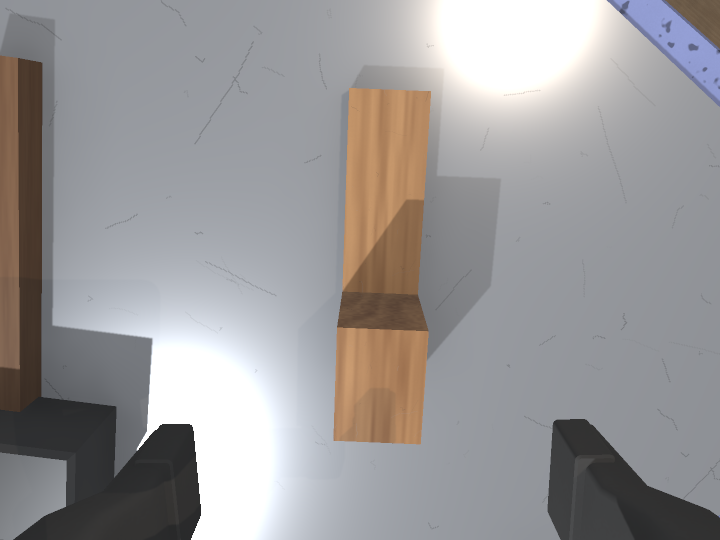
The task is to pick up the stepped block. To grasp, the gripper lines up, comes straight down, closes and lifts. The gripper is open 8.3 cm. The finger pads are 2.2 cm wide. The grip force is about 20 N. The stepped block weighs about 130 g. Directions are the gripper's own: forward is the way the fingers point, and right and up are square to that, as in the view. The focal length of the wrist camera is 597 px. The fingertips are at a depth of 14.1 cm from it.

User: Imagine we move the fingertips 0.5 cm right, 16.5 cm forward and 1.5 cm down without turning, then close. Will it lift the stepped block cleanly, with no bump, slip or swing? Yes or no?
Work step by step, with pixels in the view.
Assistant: Open fingertips: (300, 314) and (462, 312)
Their height above the table: 2.6 cm
Way in: clear.
The fingers overlap it by 4.4 cm from their tips.
Width at the pads: 4.0 cm
Once gripped, the pads press on it head-on.
Weight: about 130 g
Center of mass: (380, 314), 0.2 cm horizontally from the middle of where it's gripped
The pads can hold that.
Answer: Yes

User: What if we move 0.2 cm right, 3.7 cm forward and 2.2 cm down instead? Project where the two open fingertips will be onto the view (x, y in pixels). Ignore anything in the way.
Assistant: (243, 466) and (515, 463)

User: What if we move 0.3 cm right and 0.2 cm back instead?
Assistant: (208, 475) and (564, 471)

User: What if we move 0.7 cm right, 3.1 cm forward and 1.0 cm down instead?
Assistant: (253, 440) and (538, 437)
